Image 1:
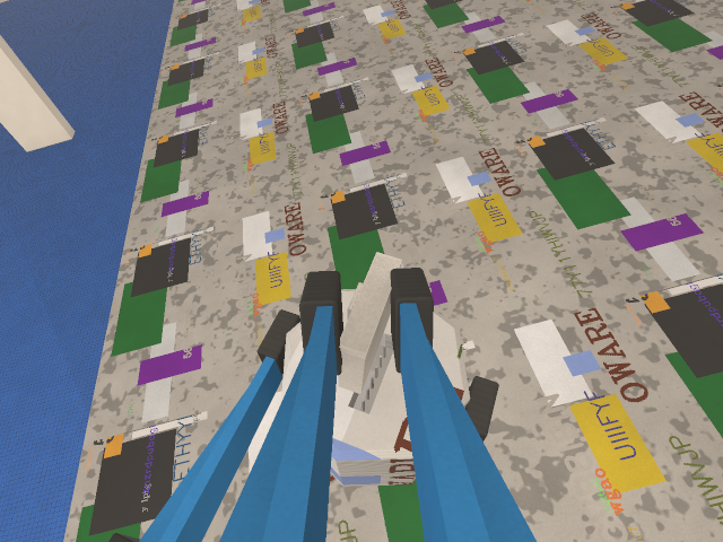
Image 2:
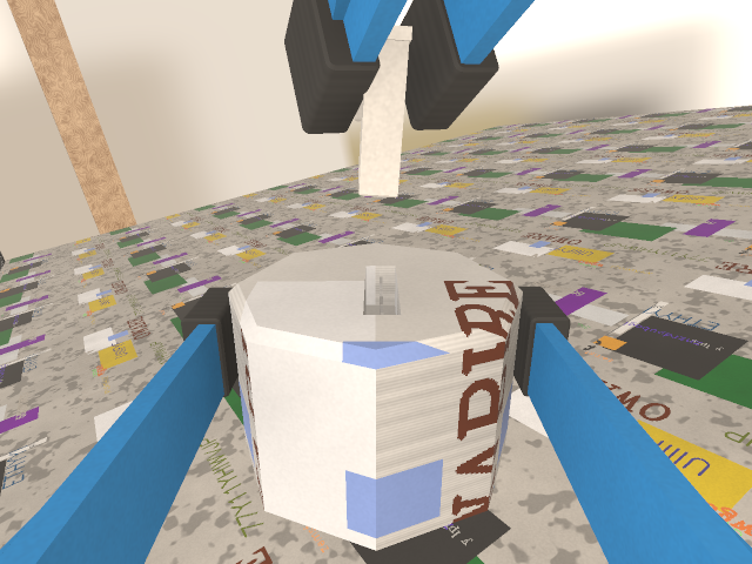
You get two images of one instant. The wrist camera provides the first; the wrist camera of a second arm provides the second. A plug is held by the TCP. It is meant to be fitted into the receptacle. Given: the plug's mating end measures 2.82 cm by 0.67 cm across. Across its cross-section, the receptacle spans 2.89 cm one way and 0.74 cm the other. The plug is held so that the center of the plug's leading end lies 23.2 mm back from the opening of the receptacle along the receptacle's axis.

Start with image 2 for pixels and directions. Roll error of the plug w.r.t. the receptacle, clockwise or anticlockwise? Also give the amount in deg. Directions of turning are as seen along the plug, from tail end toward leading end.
2° anticlockwise
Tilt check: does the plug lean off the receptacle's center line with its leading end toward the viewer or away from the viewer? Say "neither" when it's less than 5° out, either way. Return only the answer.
neither
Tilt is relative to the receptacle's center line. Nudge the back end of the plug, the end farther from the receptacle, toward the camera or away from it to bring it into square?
Toward the camera
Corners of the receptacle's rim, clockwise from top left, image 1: (378, 331), (398, 338), (369, 414), (348, 406)
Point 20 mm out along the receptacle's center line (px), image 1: (374, 344)
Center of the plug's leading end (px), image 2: (375, 185)
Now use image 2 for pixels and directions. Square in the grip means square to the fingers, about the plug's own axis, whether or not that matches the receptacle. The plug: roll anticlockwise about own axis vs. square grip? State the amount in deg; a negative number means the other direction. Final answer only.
-21
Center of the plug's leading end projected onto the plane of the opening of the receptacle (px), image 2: (375, 292)
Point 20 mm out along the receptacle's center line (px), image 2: (381, 197)
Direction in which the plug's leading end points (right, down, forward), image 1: [-0.04, 0.58, 0.82]
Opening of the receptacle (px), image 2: (381, 287)
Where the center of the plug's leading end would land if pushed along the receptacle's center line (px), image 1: (367, 377)
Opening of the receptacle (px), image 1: (374, 370)
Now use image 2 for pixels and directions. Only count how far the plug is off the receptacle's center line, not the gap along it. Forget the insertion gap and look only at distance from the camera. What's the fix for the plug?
Move it away from the camera.
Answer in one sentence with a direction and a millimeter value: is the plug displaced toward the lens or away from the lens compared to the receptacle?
It is displaced 3.2 mm toward the lens.
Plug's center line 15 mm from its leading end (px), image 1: (369, 322)
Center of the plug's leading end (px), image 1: (366, 347)
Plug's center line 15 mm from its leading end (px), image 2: (380, 105)
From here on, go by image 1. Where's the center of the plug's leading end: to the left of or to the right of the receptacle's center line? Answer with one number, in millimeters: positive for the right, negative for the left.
-2.4
